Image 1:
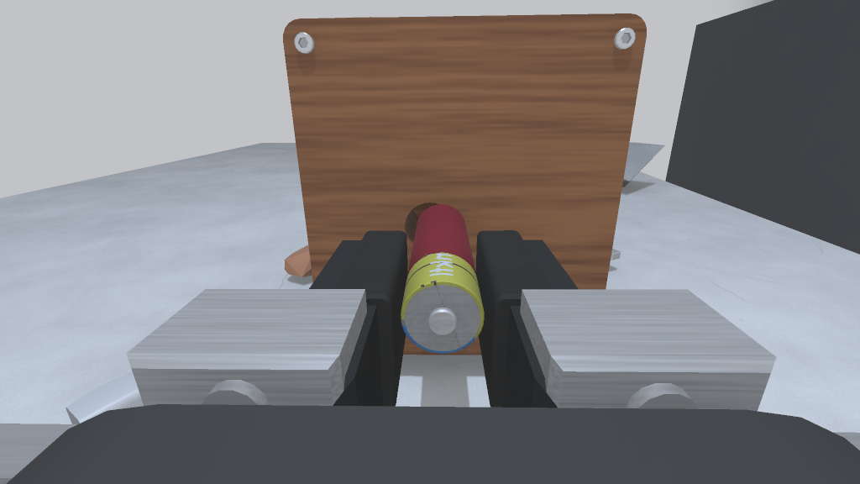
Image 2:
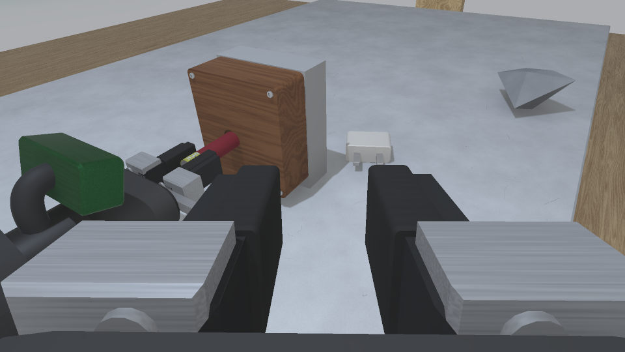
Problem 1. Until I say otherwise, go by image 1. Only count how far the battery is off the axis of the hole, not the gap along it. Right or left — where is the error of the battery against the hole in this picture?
Right
